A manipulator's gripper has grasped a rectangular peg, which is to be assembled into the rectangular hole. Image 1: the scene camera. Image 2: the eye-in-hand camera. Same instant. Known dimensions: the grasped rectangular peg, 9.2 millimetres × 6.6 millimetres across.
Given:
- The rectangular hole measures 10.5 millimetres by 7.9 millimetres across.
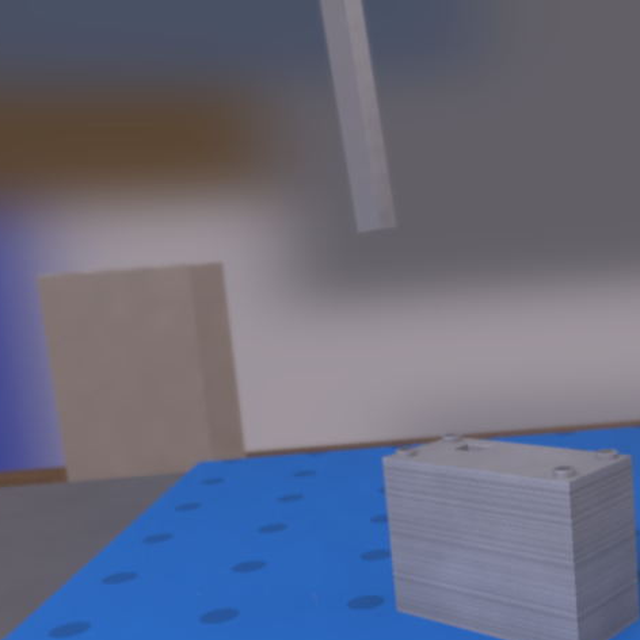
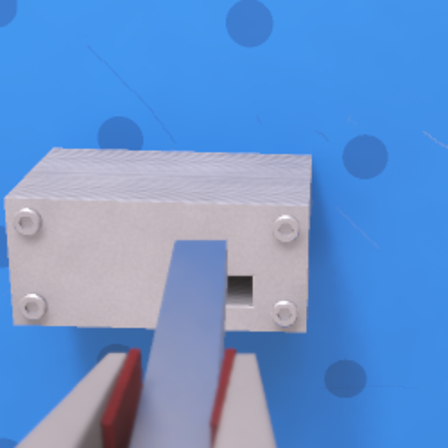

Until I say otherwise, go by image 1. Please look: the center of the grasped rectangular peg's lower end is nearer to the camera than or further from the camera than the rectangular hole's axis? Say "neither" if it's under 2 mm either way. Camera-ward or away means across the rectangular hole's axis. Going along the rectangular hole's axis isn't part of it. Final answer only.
Nearer

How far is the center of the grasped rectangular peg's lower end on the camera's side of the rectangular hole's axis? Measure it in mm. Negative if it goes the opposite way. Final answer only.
23.6

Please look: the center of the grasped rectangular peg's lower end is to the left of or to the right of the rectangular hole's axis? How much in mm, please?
Left, 23.2 mm

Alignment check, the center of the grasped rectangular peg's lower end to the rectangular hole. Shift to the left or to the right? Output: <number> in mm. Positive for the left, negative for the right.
-23.2
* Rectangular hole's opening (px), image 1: (471, 447)
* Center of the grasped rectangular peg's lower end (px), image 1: (377, 230)
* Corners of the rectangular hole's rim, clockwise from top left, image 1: (451, 448), (467, 443), (491, 446), (476, 451)
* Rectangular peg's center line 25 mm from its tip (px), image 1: (363, 141)
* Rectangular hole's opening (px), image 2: (231, 291)
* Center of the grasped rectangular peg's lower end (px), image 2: (201, 257)
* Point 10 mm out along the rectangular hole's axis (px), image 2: (228, 305)
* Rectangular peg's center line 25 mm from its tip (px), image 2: (195, 303)
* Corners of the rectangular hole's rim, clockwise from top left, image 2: (210, 275), (252, 276), (252, 306), (210, 305)
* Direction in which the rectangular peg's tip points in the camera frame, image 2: [-0.06, -0.33, 0.94]
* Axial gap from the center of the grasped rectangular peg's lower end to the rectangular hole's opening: 72.0 mm
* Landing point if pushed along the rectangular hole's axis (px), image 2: (232, 161)
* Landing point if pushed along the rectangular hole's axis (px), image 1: (399, 471)
